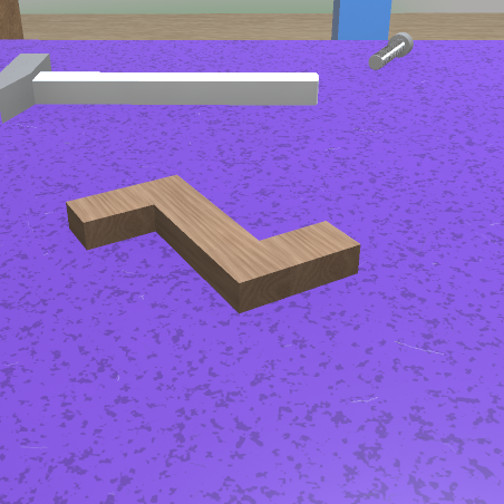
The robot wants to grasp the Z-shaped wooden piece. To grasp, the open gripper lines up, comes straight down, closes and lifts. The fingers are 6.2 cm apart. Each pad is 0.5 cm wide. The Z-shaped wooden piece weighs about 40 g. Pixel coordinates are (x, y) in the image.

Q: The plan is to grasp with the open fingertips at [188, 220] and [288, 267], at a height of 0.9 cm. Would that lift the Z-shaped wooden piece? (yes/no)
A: no
